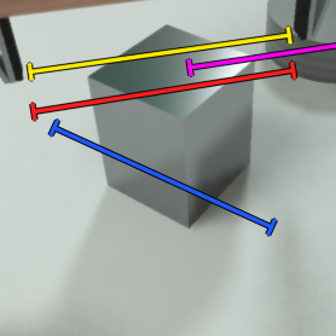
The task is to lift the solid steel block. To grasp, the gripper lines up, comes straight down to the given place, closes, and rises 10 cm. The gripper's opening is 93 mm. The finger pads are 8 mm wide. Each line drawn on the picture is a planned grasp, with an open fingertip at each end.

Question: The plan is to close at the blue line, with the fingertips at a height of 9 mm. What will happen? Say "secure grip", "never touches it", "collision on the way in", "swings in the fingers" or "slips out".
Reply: secure grip
